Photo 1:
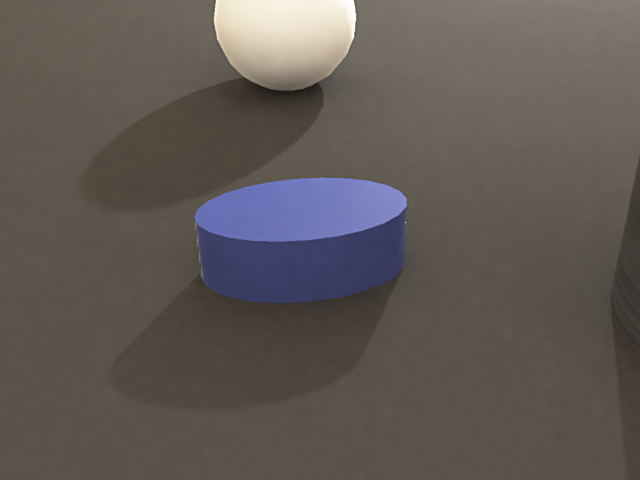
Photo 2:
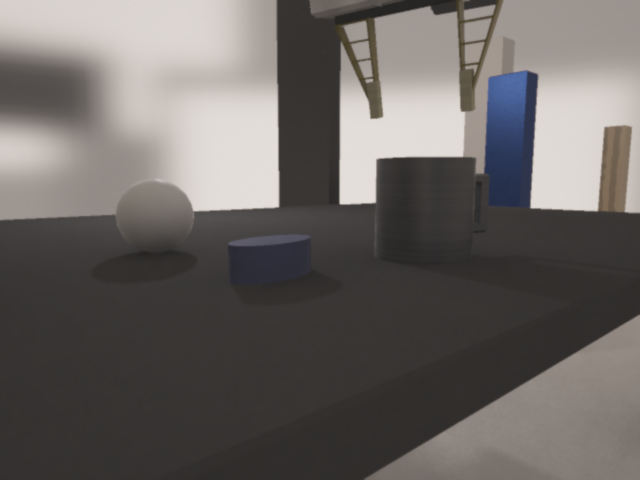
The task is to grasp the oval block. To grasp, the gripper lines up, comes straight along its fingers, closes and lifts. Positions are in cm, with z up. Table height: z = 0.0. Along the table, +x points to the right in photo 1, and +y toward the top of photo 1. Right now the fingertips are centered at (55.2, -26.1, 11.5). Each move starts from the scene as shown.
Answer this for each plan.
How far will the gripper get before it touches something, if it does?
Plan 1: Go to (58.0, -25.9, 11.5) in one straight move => All the way
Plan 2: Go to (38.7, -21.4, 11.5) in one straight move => All the way
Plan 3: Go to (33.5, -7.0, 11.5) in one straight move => All the way
